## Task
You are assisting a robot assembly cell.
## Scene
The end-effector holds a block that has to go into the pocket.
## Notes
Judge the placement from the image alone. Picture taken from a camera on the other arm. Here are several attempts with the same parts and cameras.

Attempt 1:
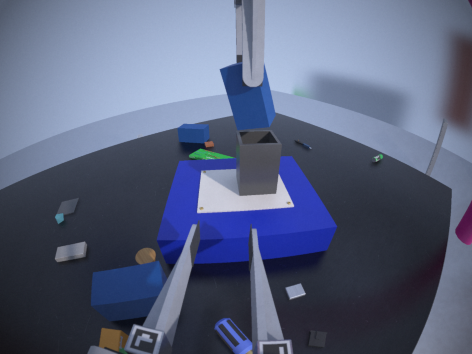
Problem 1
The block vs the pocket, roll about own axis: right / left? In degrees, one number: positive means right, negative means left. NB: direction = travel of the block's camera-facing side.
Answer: -26
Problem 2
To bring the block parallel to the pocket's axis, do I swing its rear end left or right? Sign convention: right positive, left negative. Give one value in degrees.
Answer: 14
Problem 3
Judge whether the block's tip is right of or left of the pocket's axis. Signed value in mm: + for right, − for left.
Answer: -0.8
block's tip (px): [257, 122]

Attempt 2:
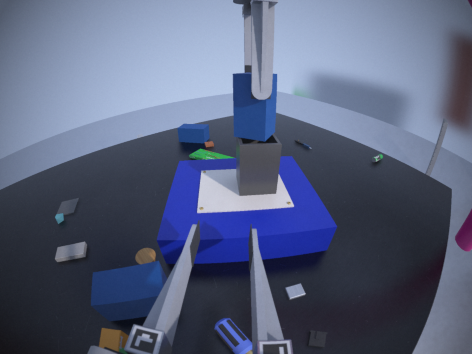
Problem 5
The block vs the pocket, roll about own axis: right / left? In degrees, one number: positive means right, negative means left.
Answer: -32
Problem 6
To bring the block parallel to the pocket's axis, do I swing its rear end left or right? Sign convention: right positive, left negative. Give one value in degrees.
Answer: 1
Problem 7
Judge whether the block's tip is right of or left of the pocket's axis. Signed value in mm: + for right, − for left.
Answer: -3.1
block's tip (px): [255, 134]

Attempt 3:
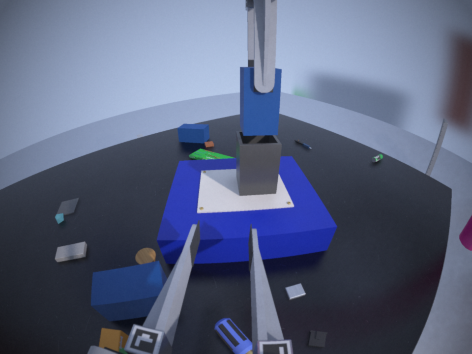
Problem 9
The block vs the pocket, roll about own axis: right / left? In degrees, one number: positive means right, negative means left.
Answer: 0
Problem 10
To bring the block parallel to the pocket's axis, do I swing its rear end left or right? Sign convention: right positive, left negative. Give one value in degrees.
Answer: 0
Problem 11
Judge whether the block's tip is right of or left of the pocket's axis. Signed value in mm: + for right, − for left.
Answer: 0.0
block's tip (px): [257, 129]

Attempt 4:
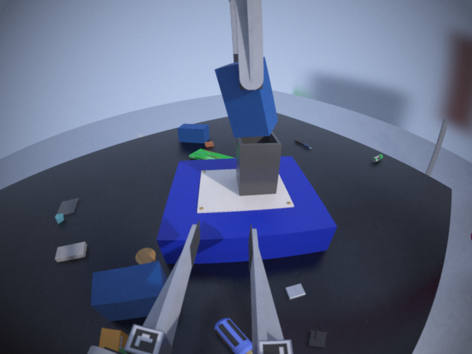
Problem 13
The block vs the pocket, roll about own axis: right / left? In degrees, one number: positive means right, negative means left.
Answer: -28
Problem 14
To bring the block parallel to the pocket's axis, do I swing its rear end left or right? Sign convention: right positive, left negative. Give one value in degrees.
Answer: 14
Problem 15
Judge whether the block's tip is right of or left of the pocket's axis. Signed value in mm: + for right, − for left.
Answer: -1.1
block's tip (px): [256, 128]

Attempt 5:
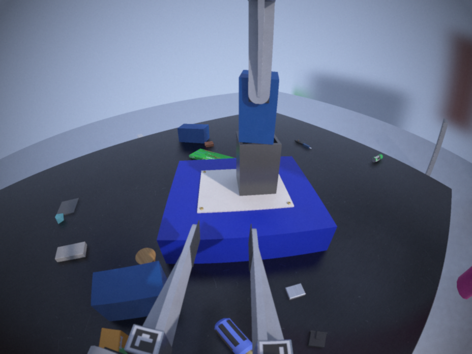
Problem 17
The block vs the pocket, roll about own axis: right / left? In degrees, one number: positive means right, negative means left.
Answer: -13
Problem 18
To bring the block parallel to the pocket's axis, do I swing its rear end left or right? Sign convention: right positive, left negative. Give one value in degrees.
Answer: -1
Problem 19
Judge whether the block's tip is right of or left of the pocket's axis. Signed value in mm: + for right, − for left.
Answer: -0.7
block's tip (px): [256, 134]

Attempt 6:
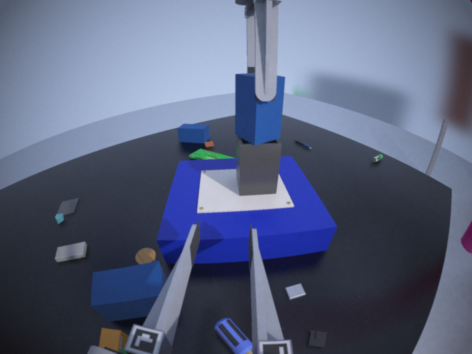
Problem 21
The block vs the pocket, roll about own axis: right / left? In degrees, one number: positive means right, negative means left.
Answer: 29
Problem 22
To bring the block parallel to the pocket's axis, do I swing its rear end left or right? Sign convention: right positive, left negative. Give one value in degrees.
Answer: -1
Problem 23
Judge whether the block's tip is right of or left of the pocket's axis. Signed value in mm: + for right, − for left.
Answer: -0.2
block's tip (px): [257, 136]

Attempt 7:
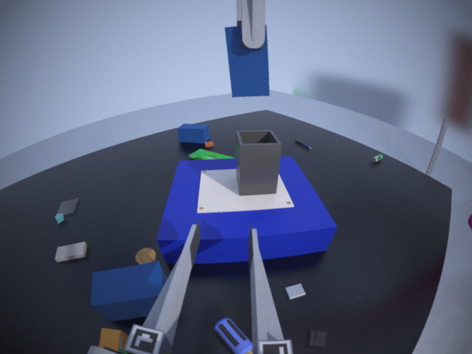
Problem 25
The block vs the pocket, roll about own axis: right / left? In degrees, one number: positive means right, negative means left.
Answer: -11
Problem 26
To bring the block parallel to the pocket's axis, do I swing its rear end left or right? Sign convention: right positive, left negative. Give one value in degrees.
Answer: 4
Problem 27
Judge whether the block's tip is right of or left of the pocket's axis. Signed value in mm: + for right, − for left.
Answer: -9.1
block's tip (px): [251, 91]

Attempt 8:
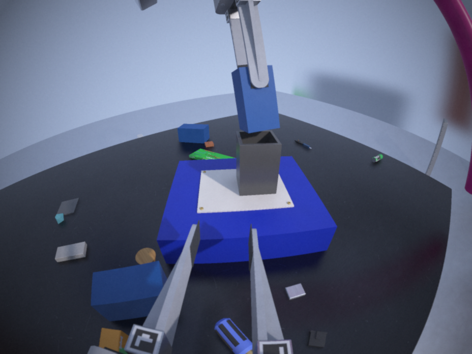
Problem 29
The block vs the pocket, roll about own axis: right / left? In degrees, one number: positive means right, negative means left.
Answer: 10
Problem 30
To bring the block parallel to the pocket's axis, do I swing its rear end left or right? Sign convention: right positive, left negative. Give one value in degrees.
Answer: 9
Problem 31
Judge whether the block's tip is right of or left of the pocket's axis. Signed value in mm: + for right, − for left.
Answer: 1.5
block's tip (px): [258, 128]
